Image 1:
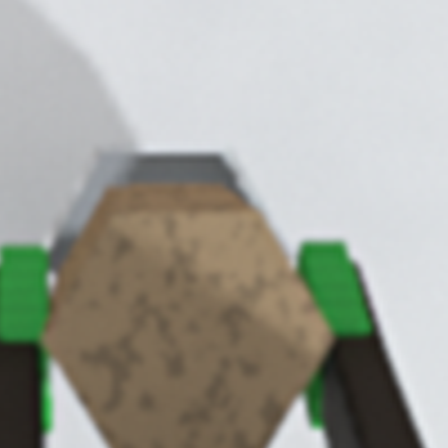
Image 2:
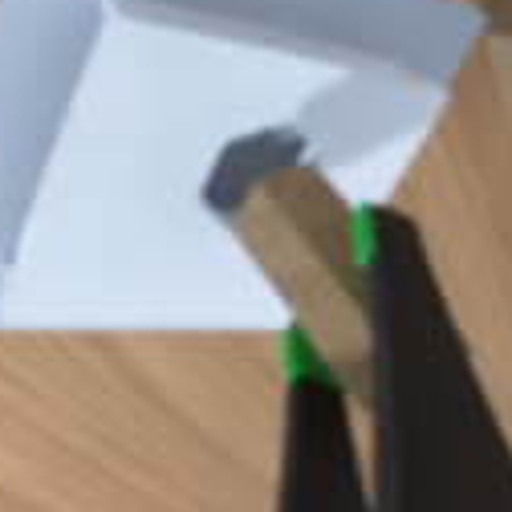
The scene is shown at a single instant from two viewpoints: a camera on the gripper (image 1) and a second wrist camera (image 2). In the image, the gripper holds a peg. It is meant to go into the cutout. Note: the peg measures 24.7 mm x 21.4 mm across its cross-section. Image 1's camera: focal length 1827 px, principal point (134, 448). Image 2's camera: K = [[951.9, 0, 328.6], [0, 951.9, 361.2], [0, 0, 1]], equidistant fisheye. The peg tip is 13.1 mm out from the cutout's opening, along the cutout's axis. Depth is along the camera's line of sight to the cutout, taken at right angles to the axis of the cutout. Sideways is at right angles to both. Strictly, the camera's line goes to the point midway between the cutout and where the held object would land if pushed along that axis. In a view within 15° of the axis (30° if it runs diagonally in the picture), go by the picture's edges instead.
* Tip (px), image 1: (163, 281)
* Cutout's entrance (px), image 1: (164, 258)
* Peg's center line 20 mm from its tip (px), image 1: (172, 301)
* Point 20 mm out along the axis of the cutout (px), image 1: (179, 274)
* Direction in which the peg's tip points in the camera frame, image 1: [-0.03, -0.19, 0.98]
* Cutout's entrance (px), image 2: (261, 178)
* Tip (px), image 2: (285, 210)
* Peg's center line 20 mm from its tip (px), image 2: (334, 271)
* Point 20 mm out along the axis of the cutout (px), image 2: (304, 236)
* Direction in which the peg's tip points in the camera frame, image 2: [-0.49, -0.67, 0.55]
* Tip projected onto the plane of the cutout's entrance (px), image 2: (258, 173)
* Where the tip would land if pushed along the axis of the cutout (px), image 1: (154, 270)
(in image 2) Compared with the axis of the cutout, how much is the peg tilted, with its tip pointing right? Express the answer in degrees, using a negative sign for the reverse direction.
-1.9
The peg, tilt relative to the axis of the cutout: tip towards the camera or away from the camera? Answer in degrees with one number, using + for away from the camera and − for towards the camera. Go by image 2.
1.5
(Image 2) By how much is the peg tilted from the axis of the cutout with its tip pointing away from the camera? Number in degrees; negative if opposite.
1.5
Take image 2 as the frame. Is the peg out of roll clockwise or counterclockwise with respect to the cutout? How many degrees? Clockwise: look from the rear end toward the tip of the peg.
0.0°
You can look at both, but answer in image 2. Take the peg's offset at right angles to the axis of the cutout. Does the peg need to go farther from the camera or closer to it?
Farther from the camera, by 2 mm.
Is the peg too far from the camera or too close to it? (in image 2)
Too close to the camera, by 2 mm.
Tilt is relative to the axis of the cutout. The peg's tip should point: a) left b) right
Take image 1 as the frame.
a
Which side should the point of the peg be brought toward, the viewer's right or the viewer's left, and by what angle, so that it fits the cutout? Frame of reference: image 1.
The viewer's left, 2.4°
